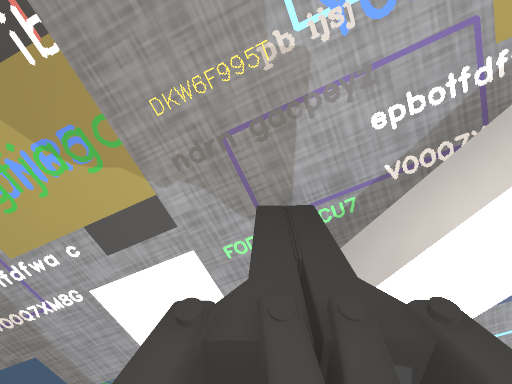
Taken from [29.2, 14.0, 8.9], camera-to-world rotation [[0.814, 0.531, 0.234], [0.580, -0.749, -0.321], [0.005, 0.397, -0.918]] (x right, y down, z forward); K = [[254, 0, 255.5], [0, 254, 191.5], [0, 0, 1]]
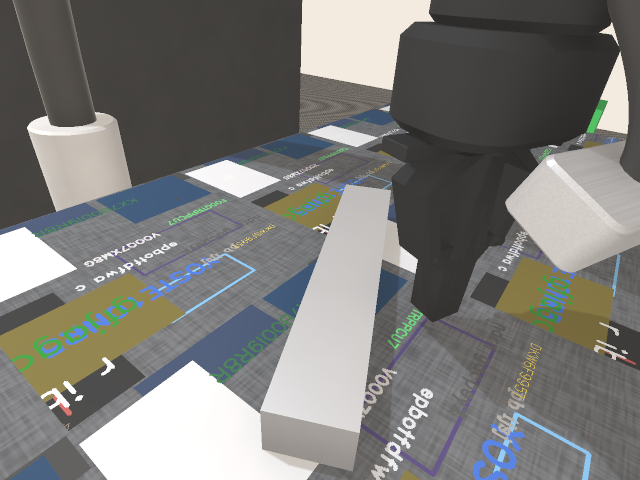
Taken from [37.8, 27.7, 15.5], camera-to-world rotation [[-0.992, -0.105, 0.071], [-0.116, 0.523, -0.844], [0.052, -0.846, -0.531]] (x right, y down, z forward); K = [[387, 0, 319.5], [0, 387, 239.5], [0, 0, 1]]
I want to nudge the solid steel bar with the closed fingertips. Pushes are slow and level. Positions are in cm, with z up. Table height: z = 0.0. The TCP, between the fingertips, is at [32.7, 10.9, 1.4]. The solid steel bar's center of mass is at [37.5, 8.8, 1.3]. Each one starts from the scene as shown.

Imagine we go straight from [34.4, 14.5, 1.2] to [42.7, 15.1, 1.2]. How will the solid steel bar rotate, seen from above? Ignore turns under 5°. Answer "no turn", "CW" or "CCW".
CW

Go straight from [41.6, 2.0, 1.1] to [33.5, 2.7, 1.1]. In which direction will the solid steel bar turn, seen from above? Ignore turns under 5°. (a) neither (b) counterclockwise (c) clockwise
c

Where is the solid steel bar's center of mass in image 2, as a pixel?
[348, 276]

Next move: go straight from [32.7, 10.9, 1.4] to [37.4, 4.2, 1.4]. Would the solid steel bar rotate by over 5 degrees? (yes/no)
yes

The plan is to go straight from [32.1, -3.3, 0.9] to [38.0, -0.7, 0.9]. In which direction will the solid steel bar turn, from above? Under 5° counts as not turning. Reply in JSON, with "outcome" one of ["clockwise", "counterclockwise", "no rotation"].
{"outcome": "counterclockwise"}

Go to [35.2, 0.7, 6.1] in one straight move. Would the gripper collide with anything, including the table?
No

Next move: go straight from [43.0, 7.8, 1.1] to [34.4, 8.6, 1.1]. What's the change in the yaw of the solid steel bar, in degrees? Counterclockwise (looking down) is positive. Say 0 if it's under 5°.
-29

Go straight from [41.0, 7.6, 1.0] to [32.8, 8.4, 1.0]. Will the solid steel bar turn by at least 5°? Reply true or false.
true

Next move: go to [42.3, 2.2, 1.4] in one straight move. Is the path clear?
No

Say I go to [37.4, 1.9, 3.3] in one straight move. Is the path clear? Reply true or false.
false

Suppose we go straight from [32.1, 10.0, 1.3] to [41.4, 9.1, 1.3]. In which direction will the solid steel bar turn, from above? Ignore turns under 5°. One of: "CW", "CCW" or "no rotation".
CW

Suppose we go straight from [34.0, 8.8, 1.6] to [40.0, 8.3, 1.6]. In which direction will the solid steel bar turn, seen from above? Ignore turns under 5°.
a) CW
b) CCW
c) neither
b

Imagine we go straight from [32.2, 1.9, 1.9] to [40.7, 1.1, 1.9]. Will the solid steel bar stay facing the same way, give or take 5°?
No

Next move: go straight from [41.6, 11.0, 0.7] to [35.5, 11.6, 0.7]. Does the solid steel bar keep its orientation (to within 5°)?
No.

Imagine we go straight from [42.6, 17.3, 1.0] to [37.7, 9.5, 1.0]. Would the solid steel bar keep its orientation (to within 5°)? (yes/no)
no
